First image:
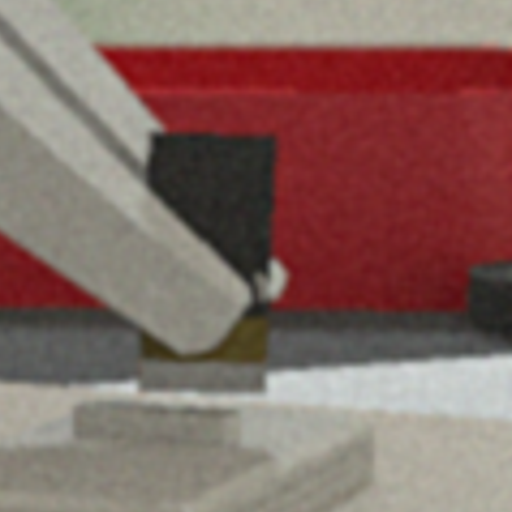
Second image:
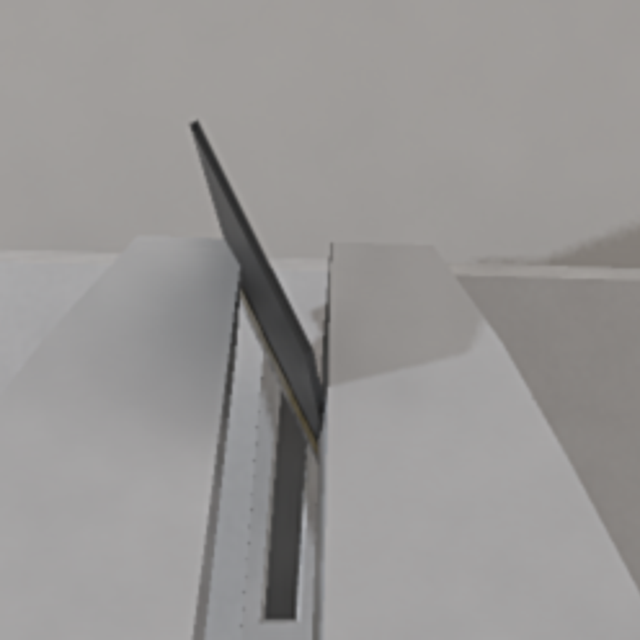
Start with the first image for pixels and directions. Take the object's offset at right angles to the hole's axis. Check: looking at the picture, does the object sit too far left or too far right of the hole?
Too far right

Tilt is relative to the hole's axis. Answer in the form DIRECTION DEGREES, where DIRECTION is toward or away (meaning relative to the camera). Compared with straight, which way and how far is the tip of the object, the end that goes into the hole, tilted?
toward 6

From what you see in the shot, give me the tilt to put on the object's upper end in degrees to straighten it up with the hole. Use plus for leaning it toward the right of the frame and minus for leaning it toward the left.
-2°

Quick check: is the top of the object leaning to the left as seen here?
No.

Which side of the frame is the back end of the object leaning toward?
Right

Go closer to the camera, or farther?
Farther.

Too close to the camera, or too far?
Too close.

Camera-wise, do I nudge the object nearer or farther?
farther
